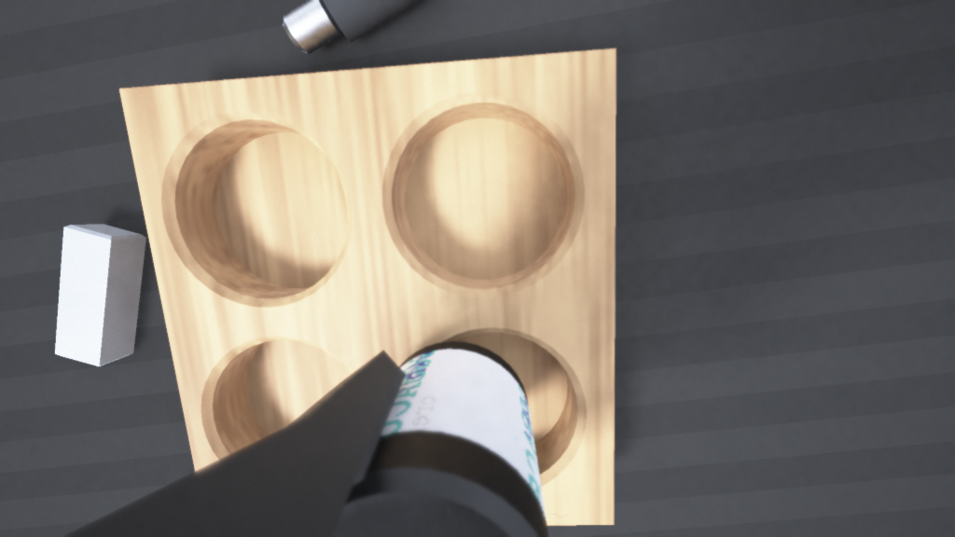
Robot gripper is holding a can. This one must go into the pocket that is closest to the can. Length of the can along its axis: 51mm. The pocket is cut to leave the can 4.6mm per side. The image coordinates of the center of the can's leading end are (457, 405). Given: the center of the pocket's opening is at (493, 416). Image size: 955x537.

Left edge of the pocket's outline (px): (409, 407)
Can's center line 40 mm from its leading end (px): (429, 533)
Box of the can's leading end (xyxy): [395, 345, 520, 462]
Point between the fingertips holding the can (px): (446, 456)
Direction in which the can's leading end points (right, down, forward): [0.06, -0.16, 0.99]
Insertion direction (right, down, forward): [0.05, -0.15, 0.99]
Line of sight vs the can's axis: 31°
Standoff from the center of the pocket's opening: 1.4 mm
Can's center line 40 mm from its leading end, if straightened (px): (432, 532)
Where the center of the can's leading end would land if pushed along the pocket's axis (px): (457, 403)

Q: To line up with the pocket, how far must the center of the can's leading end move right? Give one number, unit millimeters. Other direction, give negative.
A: +10.7

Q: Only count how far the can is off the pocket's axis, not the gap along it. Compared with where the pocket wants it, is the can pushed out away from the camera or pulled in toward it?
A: Pulled in

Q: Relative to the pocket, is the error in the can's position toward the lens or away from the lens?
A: Toward the lens

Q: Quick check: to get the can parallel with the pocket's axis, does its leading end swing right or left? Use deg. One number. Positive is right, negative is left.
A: -1

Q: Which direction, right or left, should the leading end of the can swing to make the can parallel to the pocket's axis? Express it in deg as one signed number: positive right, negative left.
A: -1
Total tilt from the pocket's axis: 1°
